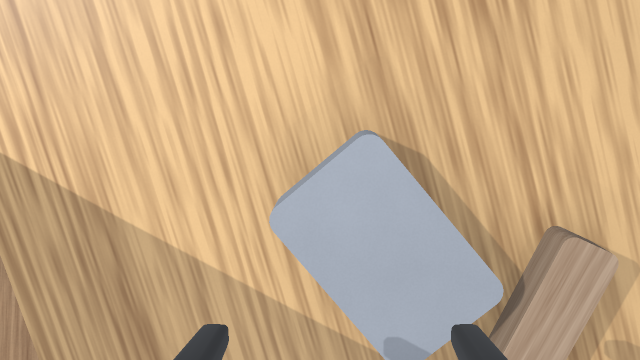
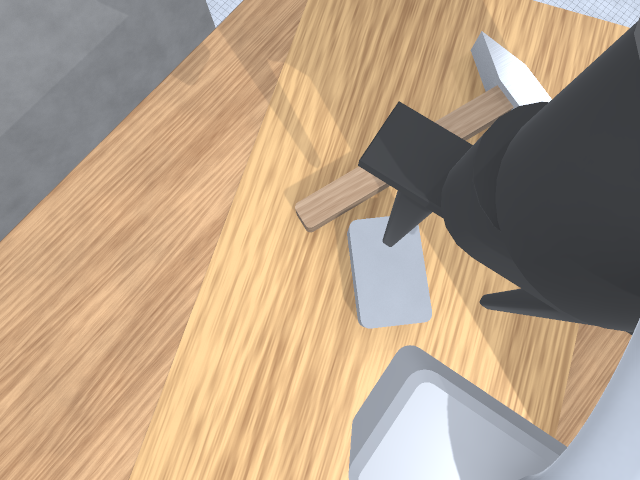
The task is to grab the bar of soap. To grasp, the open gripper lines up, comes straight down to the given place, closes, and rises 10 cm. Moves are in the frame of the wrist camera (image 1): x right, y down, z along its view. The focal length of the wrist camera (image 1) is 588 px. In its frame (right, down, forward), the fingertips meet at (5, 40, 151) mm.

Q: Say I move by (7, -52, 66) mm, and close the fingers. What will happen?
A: It slips out as the fingers close.
